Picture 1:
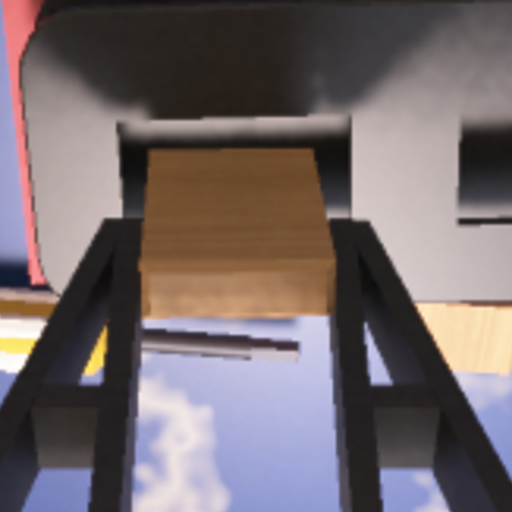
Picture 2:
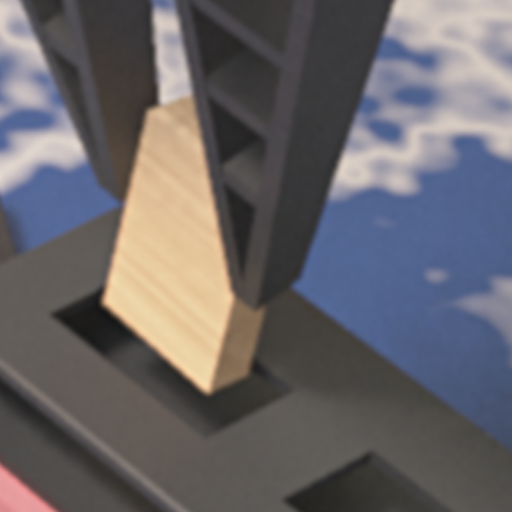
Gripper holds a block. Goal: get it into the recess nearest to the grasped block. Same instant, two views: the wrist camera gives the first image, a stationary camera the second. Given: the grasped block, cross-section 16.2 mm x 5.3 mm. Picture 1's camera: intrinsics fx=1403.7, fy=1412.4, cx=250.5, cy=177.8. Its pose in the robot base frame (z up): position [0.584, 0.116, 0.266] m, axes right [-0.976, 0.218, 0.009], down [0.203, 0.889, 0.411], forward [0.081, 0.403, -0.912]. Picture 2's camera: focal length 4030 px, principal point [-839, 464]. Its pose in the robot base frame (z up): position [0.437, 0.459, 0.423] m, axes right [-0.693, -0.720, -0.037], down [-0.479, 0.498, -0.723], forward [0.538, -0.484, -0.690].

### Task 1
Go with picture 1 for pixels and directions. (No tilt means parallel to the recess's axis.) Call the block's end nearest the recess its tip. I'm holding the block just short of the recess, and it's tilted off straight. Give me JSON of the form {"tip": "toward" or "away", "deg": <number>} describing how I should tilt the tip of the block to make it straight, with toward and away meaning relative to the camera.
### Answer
{"tip": "toward", "deg": 2}
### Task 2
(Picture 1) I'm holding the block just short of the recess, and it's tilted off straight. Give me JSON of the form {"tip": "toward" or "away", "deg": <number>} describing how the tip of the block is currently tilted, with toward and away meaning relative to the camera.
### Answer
{"tip": "away", "deg": 2}
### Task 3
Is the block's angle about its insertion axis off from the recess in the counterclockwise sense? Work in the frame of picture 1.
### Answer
No.
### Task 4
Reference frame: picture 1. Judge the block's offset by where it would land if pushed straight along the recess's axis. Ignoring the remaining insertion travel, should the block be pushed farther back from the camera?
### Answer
Yes.
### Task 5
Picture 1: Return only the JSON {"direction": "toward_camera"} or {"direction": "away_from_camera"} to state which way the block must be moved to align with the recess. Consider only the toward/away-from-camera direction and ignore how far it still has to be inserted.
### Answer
{"direction": "away_from_camera"}
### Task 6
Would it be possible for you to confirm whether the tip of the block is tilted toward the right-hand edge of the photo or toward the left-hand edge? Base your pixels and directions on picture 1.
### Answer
It is tilted toward the left-hand edge.
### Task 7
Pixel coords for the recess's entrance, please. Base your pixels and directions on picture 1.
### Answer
[236, 176]
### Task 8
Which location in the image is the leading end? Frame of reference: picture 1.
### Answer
[231, 171]
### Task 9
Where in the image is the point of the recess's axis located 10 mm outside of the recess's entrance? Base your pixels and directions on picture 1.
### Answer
[236, 219]
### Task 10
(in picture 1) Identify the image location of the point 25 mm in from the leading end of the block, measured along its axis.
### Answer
[237, 280]
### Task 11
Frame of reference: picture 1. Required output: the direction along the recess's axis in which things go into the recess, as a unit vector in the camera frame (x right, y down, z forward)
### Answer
[-0.01, -0.41, 0.91]
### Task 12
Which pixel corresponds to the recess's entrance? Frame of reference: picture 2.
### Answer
[170, 352]
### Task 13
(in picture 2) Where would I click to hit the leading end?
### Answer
[173, 343]
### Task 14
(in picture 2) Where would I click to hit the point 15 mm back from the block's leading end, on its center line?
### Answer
[200, 234]
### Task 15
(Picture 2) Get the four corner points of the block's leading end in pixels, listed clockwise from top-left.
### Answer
[113, 309], [140, 297], [235, 378], [207, 391]
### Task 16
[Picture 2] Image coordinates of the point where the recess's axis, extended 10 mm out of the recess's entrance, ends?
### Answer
[183, 280]
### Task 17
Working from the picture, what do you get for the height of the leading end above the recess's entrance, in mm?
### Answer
0.4 mm
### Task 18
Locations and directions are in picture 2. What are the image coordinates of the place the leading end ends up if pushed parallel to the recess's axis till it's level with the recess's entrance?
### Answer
[173, 346]
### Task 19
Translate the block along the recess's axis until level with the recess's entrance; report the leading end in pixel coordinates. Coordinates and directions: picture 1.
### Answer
[231, 169]
